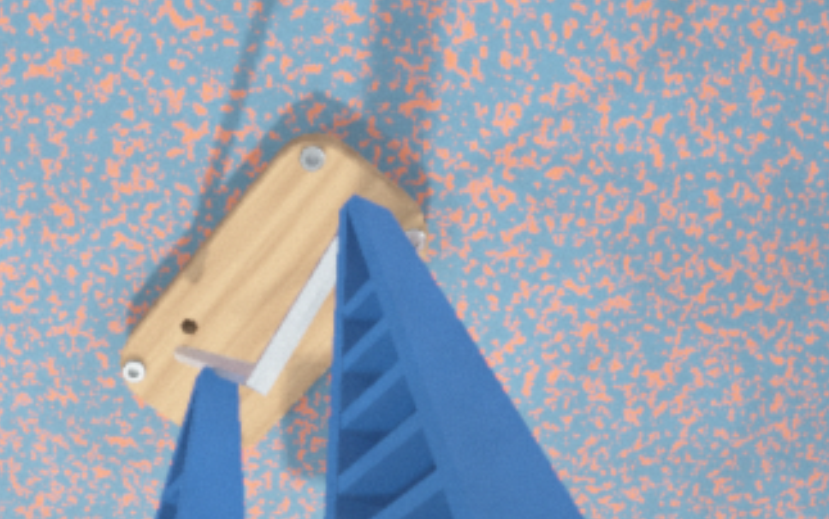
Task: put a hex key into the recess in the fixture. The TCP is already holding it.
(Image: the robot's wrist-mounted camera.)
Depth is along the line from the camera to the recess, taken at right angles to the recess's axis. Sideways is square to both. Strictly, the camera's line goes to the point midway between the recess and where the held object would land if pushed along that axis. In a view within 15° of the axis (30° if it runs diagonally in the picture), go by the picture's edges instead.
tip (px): [181, 352]
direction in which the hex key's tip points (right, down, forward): [-0.26, 0.06, 0.96]

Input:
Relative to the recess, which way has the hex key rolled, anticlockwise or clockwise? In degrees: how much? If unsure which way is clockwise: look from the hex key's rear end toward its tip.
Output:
Can't tell exactly from this view: somewhere between 26° clockwise and 14° anticlockwise. A closer look or another angle would help.
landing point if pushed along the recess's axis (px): [189, 329]
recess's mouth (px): [189, 326]

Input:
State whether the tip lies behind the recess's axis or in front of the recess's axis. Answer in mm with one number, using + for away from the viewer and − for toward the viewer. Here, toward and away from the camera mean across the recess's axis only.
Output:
0.6
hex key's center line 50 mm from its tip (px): [225, 366]
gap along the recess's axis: 12.6 mm
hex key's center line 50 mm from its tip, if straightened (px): [138, 476]

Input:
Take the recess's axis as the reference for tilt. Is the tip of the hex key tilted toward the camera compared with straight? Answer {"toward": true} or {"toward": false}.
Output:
{"toward": false}

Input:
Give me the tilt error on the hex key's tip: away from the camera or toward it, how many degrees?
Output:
Away from the camera, 26°

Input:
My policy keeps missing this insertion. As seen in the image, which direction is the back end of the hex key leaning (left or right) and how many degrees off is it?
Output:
Right, 9 degrees

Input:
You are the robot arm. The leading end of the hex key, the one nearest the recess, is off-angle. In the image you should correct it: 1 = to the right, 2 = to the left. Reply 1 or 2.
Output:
1
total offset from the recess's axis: 0.6 mm
